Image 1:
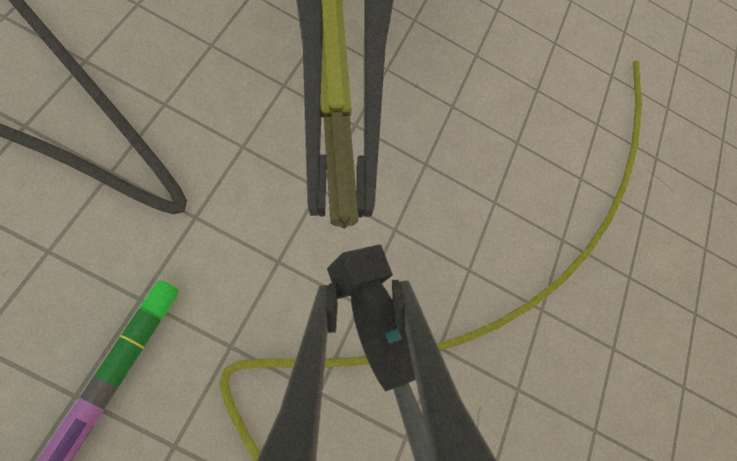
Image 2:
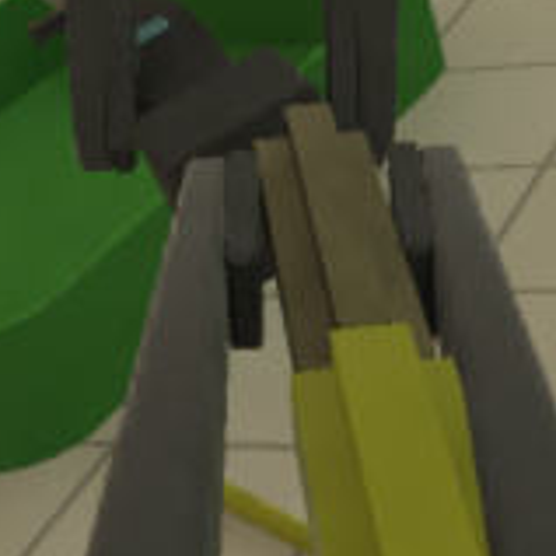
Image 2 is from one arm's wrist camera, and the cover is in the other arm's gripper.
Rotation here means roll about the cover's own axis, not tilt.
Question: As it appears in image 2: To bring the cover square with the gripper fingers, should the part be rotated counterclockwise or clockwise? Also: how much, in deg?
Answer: clockwise, 25°
